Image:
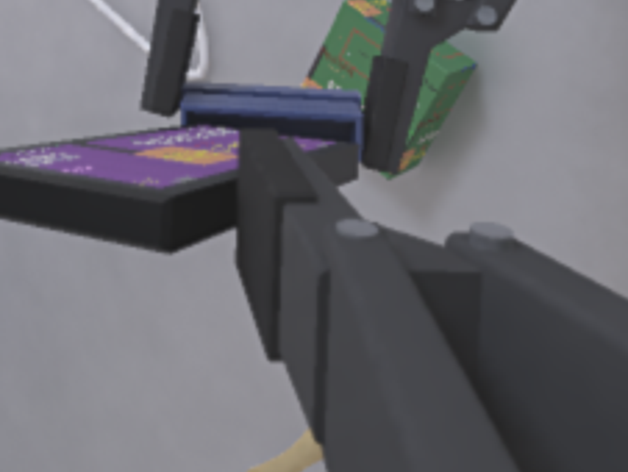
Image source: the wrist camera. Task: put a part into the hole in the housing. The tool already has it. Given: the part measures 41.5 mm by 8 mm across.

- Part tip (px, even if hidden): (274, 149)
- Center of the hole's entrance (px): (269, 133)
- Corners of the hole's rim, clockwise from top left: (186, 111), (356, 121), (355, 155), (185, 144)
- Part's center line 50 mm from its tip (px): (185, 169)
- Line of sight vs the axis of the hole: 13°
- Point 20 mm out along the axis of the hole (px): (270, 153)

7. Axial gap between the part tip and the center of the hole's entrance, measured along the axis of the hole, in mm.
Hard to tell from nearly end-on: probably 4 to 29 mm. A look from the side would help.
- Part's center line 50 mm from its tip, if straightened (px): (277, 215)
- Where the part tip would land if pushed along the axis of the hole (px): (273, 141)
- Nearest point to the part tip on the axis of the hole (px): (269, 141)

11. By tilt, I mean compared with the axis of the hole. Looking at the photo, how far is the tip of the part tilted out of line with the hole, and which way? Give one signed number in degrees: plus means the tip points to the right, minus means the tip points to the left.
21°

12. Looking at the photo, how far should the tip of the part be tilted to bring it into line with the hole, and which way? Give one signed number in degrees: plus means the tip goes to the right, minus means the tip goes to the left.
-21°

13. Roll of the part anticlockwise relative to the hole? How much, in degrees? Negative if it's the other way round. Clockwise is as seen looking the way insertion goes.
0

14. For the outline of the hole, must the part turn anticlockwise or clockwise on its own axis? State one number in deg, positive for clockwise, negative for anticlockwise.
0

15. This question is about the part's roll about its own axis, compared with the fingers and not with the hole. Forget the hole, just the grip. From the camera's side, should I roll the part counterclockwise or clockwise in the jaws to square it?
counterclockwise

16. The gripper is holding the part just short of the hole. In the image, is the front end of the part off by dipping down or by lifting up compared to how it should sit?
down

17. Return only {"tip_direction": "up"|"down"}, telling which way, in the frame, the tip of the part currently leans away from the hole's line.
{"tip_direction": "down"}

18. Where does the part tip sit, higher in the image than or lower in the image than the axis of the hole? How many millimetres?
Lower, 2.0 mm
